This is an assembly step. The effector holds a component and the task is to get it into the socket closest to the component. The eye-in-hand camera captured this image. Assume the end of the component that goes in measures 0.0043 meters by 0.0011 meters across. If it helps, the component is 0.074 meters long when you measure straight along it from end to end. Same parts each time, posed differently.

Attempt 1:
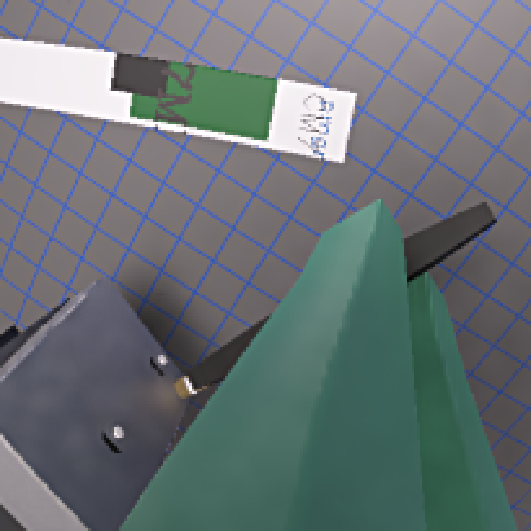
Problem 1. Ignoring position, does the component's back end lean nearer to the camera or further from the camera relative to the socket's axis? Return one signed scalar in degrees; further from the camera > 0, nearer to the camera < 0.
0
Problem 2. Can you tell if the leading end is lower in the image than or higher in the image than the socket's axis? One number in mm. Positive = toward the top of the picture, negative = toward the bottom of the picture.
-6.1
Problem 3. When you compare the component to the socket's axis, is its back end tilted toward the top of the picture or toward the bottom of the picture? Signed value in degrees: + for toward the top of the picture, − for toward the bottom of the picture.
0
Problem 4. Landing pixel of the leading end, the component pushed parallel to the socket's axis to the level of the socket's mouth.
(175, 391)

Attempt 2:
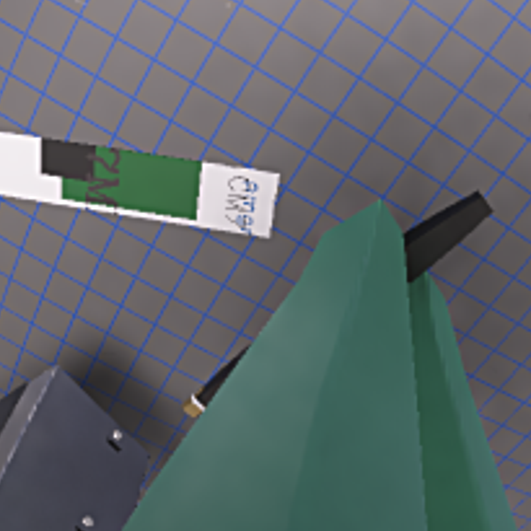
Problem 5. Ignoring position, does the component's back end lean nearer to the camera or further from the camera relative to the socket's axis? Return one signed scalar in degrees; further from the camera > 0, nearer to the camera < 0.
1
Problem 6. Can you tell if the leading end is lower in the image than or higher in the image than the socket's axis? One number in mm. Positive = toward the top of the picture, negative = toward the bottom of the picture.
-1.3
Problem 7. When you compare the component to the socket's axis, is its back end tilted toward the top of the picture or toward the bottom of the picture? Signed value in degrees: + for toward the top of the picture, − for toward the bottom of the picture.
5
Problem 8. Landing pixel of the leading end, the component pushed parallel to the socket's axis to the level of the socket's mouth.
(108, 454)

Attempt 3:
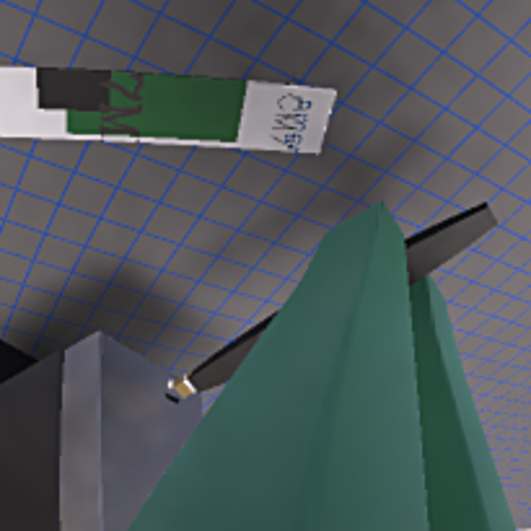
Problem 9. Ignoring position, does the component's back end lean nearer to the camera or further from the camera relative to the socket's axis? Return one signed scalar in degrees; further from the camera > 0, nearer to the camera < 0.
1
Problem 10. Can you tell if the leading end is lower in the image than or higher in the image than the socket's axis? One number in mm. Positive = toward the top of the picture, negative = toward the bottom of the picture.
0.8
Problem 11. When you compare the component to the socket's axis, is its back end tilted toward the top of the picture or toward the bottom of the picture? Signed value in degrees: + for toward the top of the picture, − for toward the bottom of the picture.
3
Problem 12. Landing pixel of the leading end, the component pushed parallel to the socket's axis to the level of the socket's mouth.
(164, 397)

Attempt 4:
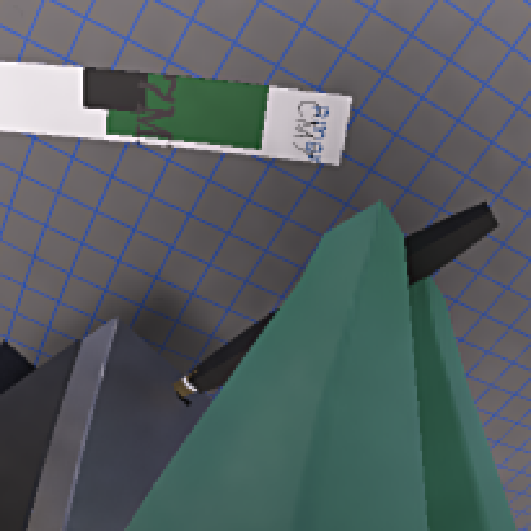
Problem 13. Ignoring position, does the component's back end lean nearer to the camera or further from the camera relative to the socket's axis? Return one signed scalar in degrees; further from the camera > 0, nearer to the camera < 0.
0
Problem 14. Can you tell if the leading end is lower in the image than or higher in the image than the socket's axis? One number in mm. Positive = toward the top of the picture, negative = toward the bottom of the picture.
1.9
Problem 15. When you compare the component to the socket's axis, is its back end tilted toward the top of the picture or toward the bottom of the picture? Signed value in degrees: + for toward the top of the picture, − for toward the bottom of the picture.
-1
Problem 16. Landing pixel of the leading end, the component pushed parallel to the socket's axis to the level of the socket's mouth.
(176, 393)

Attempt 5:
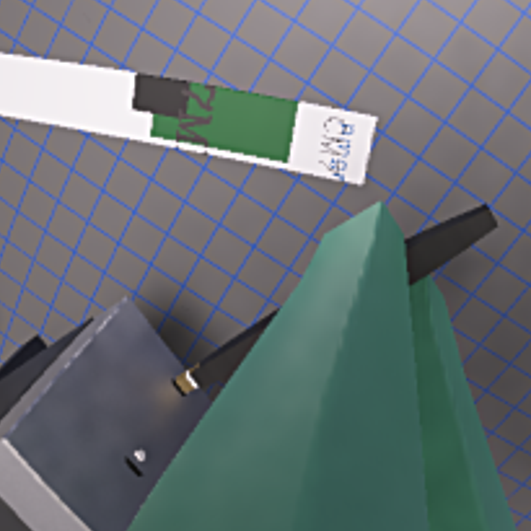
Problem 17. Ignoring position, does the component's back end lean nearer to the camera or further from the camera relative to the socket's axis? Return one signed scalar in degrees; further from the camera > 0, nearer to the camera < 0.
0
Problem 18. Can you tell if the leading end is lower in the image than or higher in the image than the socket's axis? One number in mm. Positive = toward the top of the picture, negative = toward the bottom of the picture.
0.2
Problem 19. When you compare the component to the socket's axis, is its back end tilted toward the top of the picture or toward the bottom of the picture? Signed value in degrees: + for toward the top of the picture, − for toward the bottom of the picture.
0
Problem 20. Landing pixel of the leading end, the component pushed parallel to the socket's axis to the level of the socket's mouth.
(178, 387)

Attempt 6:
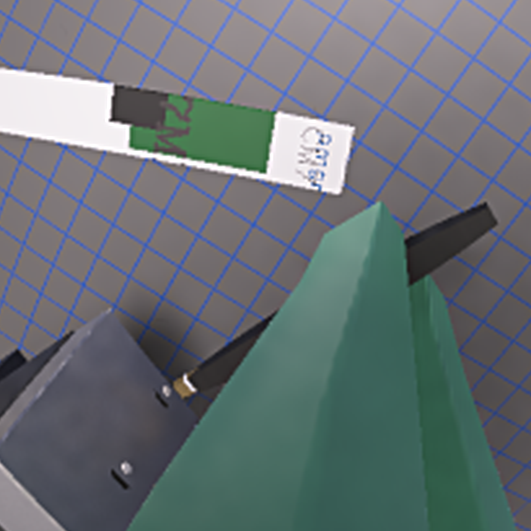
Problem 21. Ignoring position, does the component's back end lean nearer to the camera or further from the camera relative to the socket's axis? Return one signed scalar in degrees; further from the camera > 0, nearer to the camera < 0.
0
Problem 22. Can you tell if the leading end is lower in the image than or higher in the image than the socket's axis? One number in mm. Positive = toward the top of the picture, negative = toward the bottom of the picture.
-0.1
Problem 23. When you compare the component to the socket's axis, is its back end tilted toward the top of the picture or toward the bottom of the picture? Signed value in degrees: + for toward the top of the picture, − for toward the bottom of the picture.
0
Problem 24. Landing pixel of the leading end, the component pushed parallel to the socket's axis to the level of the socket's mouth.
(161, 400)
